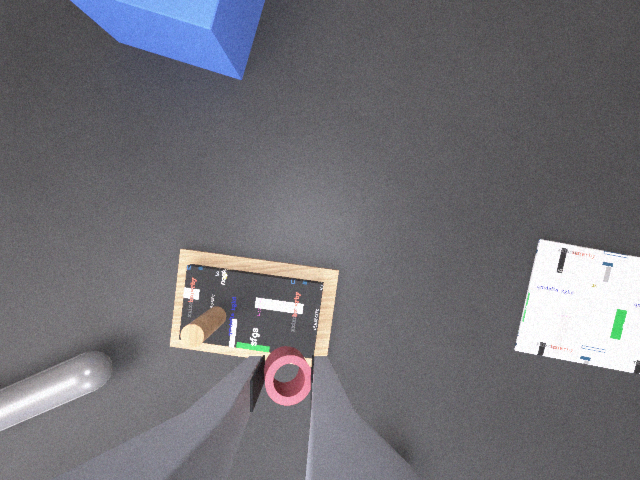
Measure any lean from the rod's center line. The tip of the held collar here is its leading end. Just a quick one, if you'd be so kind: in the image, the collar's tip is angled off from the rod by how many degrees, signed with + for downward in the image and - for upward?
+10°

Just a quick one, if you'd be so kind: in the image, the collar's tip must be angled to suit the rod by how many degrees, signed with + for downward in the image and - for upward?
-10°

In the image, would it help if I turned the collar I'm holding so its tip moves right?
Yes

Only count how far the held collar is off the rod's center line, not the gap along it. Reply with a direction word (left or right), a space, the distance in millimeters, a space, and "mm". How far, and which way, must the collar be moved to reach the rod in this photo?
left 48.1 mm

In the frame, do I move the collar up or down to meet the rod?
up

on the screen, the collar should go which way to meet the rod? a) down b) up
b
